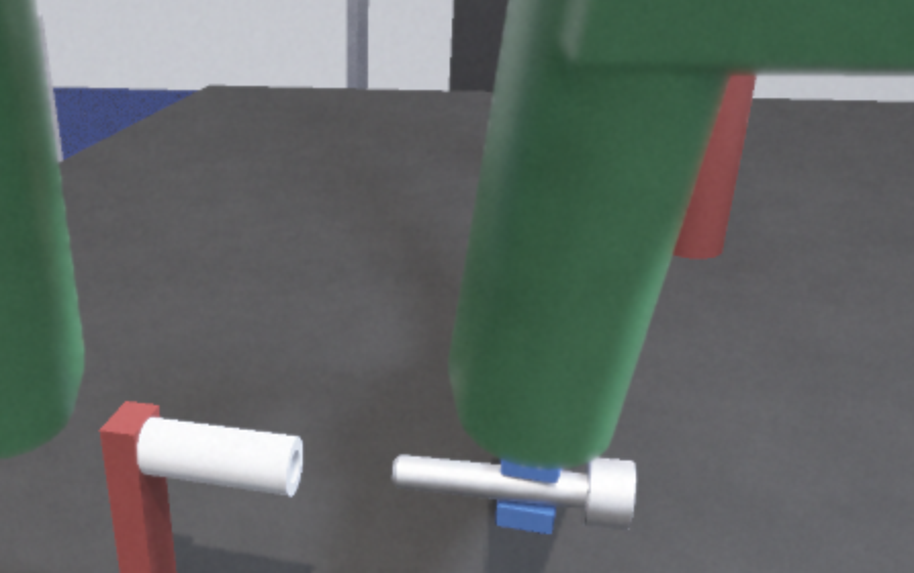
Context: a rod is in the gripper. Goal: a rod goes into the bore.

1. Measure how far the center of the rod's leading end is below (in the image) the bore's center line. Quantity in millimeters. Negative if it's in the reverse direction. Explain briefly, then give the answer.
Tip at (393, 471), bore at (294, 466)
Gap along the axis ≈ 33.2 mm
Pushed straight in, it lands at (297, 457)
Its miss has a component of 9.1 px up in the image
Scale that way ≈ 2.94 px/mm
Offset = 9.1 / 2.94 = 3.1 mm
So: -3.1
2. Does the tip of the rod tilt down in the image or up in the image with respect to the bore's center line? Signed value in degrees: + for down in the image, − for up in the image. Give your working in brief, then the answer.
Tip at (393, 471)
50 mm back along its center line: (551, 487)
If it were straight, that would be at (551, 493)
The difference has a component of 5.3 px up in the image
At about 3.17 px/mm, that's 5.3 / 3.17 = 1.7 mm
Its rear end leans asin(1.7 / 50) = 2° that way, so its tip points down in the image
So: 2
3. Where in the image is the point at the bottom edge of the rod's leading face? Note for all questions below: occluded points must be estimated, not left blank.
(392, 482)
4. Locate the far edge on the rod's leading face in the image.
(394, 471)
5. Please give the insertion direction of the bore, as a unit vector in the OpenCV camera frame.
[-0.94, -0.12, 0.31]
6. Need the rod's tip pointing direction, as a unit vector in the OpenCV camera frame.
[-0.96, -0.09, 0.26]
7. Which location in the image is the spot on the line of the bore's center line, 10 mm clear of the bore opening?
(323, 470)
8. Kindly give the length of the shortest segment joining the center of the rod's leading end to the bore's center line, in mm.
3.6
